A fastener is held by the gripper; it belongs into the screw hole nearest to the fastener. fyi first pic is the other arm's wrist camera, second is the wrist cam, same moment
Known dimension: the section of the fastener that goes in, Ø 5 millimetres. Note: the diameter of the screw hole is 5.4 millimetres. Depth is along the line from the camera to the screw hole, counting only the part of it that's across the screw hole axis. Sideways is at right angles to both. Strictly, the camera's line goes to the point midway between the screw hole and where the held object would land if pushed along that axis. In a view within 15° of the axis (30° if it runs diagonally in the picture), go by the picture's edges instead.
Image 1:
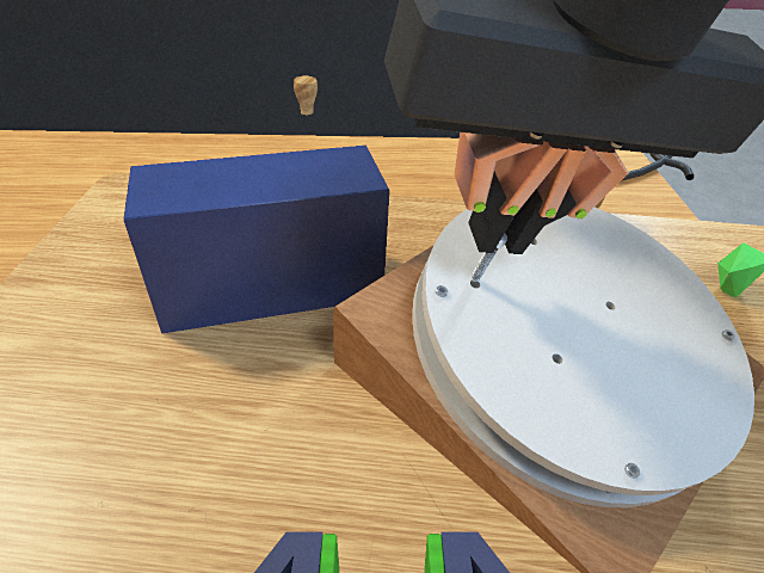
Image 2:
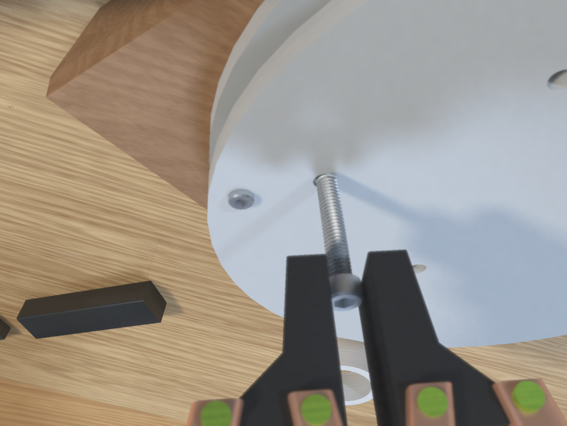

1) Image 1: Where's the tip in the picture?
[475, 278]
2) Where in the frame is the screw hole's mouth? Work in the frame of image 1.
[475, 284]
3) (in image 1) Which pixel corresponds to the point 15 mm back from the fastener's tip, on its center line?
[486, 258]
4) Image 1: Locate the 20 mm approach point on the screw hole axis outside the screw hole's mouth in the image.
[490, 258]
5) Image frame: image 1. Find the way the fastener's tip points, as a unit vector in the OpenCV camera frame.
[-0.24, 0.62, 0.74]
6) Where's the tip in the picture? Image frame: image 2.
[326, 180]
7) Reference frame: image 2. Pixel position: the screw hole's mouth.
[324, 181]
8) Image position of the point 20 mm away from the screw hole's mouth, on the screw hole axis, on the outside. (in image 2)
[332, 256]
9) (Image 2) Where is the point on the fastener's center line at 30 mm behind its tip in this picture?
[343, 299]
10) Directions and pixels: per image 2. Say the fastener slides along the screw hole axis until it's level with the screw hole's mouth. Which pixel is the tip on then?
[326, 174]
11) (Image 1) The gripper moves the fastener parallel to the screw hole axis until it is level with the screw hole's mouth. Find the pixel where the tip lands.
[474, 280]
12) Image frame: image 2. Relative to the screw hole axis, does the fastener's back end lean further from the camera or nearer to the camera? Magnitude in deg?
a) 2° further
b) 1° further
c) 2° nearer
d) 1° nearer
c
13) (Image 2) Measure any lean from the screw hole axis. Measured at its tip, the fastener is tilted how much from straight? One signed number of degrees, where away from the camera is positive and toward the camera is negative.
+2°
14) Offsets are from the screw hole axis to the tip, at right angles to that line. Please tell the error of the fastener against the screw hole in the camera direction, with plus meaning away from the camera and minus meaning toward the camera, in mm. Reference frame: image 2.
-2.3 mm
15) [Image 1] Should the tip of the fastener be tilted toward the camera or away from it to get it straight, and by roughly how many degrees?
Away from the camera, 3°
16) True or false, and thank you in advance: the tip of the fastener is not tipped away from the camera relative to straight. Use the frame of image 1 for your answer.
True
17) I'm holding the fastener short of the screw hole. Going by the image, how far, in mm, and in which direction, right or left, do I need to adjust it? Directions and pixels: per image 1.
1.3 mm, right
